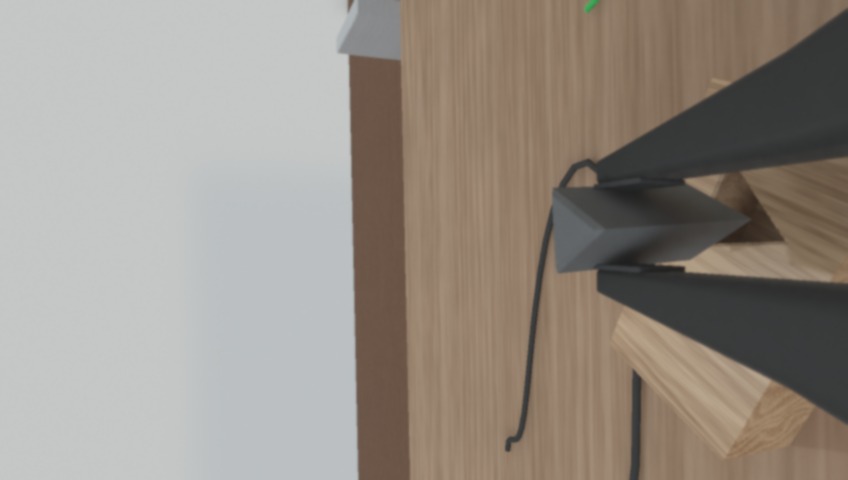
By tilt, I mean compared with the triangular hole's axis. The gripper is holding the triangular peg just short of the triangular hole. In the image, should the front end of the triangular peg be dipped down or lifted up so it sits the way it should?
down
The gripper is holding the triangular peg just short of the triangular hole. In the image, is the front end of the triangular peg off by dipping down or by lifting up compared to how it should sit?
up
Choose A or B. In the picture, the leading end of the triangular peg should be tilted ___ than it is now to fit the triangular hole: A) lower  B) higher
A
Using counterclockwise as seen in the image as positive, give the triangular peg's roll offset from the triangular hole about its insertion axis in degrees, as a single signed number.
28
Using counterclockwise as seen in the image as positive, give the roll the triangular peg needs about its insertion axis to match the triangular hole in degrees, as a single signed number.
-28
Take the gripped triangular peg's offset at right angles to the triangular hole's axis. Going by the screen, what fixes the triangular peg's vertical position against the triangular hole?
Bring it higher
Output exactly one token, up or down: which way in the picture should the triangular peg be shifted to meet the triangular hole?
up
